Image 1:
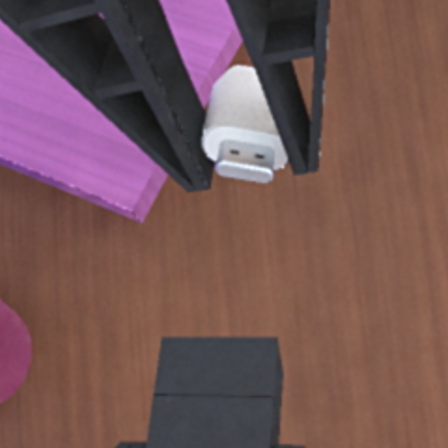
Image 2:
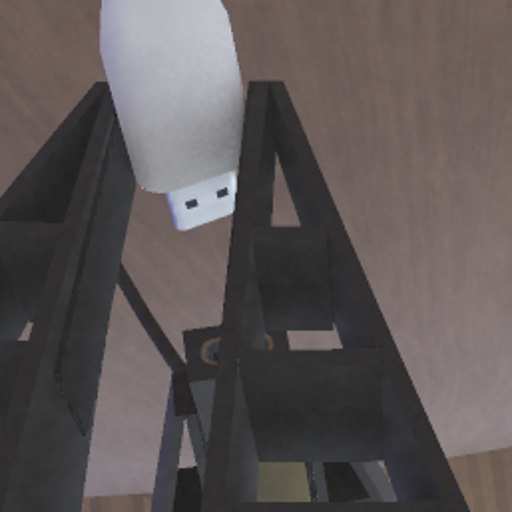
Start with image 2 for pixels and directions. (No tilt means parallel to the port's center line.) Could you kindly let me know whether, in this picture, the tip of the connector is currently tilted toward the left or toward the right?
The tip is tilted toward the right.

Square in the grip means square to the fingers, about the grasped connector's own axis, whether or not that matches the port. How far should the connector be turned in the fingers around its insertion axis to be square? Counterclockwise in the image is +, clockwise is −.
-26.0°

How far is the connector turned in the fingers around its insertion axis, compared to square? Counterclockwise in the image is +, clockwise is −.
26.0°

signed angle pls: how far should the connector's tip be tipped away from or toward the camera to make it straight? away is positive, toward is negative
+15.8°

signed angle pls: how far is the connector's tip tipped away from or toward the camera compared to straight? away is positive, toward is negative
-15.8°

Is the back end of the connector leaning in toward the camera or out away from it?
away

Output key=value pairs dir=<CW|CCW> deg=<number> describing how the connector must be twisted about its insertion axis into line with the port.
dir=CW deg=15.0

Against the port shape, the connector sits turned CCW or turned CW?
CCW

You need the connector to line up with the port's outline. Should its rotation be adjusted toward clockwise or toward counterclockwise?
It should be adjusted toward clockwise.
